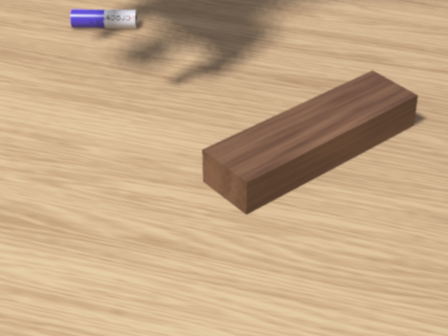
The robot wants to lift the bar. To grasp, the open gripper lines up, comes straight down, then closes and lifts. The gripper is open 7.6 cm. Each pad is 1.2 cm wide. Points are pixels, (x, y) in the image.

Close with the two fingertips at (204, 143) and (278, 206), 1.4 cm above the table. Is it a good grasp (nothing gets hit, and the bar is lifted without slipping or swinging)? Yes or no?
Yes
